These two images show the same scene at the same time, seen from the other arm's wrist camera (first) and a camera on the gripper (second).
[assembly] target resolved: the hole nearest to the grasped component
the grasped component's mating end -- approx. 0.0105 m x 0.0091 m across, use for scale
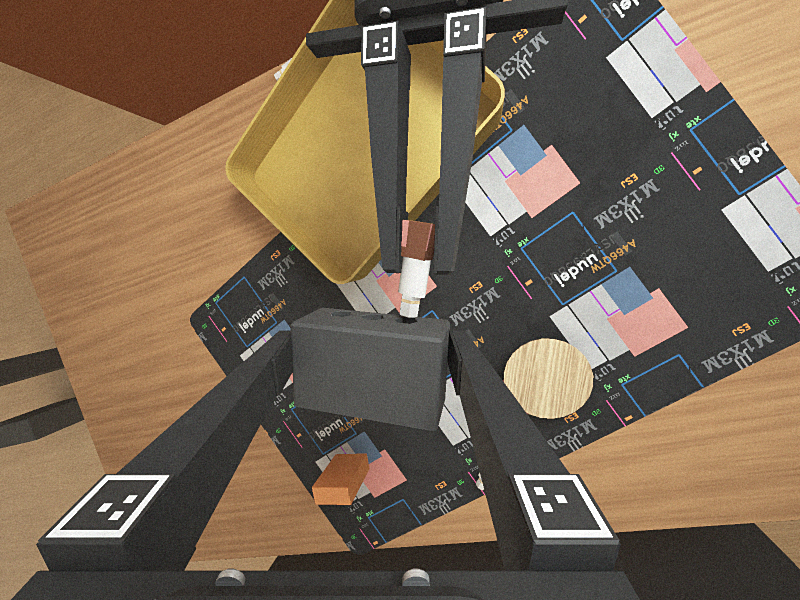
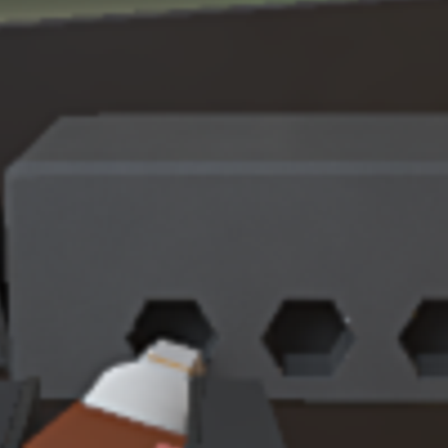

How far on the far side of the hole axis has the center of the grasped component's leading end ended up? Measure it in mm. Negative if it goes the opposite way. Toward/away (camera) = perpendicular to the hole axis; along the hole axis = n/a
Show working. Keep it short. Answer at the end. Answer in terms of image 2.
Image 2: leading end at (171,376), hole at (172,339)
Image 1: leading end at (408,314), hole at (406,320)
Let g be the gap along the axis, d the offset away from image 2's camera, and s the offset to the right in image 2
s ≈ 1.1 mm
In image 2 it looks 4.7 mm out along the axis: 0.29 g + 0.96 d - 0.01 s = 4.7
In image 1 it looks 2.9 mm out along the axis: 0.96 g + 0.25 d + 0.13 s = 2.9
Solving: g = 1.7 mm, d = 4.4 mm
Final answer: 4.4
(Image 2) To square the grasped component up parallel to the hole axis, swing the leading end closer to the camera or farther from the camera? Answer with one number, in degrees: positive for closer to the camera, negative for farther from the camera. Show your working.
Leading end at (171,376)
20 mm back along its center line: (139,429)
If it were straight, that would be at (158,429)
The difference has a component of 4.7 px farther from the camera
At about 8.15 px/mm, that's 4.7 / 8.15 = 0.6 mm
Its back end leans asin(0.6 / 20) = 2° that way, so its leading end points closer to the camera
Final answer: -2
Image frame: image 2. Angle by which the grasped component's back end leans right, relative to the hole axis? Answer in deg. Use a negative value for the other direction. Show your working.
Leading end at (171,376)
20 mm back along its center line: (139,429)
If it were straight, that would be at (158,429)
The difference has a component of 18.6 px left
At about 8.61 px/mm, that's 18.6 / 8.61 = 2.2 mm
Its back end leans asin(2.2 / 20) = 6° that way, so its leading end points right
Final answer: -6
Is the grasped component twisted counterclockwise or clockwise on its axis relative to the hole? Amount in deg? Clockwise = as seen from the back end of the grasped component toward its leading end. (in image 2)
clockwise, 16°
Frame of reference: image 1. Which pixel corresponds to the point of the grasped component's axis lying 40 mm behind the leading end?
(420,236)
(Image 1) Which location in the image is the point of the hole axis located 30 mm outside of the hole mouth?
(408,260)
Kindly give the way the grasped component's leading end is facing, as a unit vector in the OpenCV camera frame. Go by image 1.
[-0.14, 0.96, 0.25]
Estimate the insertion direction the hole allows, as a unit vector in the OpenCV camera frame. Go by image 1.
[-0.03, 0.97, 0.22]
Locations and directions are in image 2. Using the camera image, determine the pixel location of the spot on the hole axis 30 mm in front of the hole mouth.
(151,416)
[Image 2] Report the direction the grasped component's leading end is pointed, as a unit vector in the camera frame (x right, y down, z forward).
[0.15, -0.21, 0.97]
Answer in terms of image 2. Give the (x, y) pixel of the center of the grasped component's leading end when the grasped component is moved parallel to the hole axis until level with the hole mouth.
(172,372)
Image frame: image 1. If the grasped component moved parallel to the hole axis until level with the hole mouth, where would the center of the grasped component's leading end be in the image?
(408,317)
